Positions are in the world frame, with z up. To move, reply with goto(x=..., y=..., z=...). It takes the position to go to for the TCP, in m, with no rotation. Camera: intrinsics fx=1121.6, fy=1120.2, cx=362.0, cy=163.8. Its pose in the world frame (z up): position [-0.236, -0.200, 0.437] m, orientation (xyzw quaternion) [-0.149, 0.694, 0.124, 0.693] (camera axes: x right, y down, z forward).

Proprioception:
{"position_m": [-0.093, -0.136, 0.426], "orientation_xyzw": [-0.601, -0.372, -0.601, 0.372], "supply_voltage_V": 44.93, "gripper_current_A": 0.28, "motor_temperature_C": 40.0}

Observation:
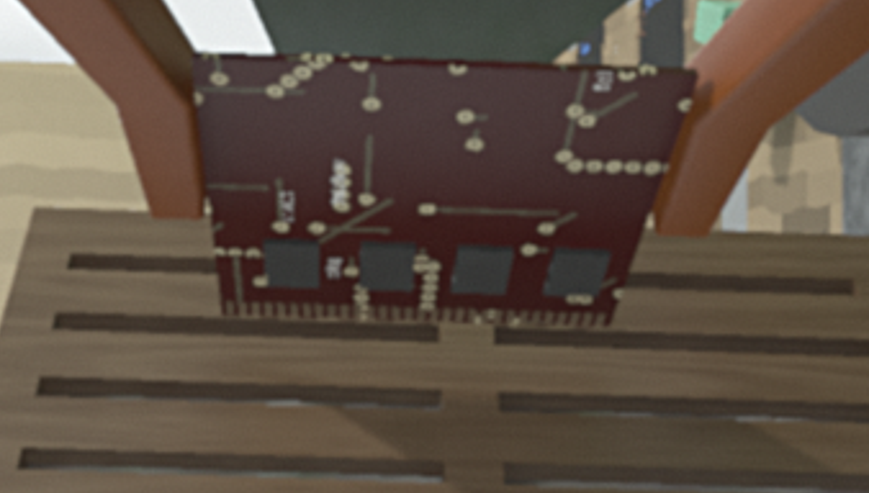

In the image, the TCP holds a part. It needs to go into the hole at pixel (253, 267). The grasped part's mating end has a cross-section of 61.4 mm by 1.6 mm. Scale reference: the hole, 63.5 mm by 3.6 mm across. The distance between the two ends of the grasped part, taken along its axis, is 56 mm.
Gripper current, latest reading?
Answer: 0.28 A
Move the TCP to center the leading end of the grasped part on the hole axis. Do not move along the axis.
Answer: goto(x=-0.080, y=-0.142, z=0.453)
